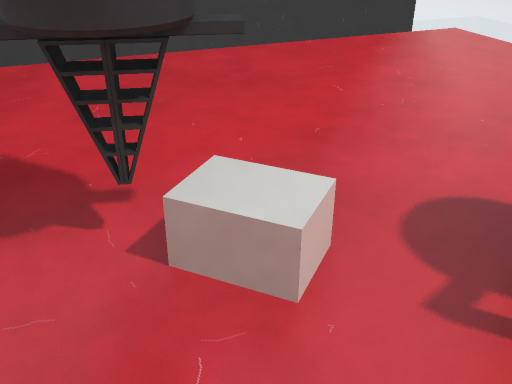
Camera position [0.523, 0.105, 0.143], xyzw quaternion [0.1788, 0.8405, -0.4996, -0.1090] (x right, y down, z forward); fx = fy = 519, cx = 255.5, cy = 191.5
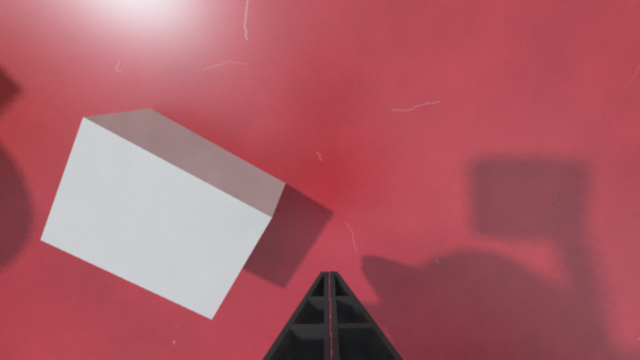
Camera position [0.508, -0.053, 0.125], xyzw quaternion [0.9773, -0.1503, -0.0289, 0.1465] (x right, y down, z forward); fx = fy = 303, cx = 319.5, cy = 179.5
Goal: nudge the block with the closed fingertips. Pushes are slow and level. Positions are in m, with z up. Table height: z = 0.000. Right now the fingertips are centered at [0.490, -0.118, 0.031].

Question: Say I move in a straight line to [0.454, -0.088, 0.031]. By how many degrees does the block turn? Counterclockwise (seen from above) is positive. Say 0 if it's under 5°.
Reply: 0

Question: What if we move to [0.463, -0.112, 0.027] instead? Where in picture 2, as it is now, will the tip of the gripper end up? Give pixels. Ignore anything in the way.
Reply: [256, 278]

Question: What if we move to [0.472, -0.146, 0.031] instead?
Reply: [306, 350]
